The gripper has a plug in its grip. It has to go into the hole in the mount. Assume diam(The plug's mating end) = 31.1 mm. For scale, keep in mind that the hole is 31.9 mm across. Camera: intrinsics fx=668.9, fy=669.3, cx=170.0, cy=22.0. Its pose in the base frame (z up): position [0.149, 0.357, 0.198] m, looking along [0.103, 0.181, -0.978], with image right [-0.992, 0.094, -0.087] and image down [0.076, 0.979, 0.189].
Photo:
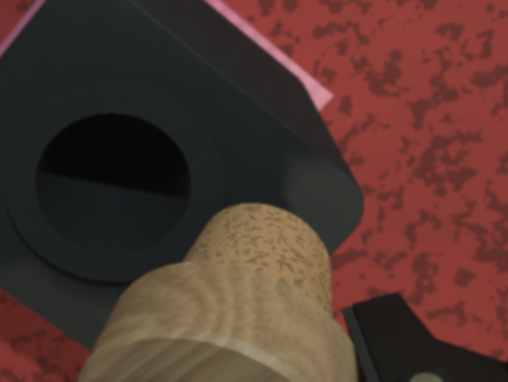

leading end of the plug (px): (263, 259)
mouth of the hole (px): (113, 185)
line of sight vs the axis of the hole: 29°
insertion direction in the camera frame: [0.01, -0.25, 0.97]
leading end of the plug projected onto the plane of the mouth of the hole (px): (259, 242)
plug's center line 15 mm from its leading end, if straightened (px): (273, 309)

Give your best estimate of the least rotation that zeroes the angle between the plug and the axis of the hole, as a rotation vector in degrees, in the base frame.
[5, -18, 2]

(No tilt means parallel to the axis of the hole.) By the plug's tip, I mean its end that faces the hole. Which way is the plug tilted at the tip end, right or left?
Right

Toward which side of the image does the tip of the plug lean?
Right

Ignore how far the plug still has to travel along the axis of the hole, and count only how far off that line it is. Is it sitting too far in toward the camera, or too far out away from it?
Too far out away from it

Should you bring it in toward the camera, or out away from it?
In toward the camera

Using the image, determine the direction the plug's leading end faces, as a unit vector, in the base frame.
[-0.24, -0.15, -0.96]

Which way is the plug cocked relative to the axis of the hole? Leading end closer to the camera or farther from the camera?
closer

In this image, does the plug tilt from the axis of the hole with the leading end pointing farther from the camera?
no
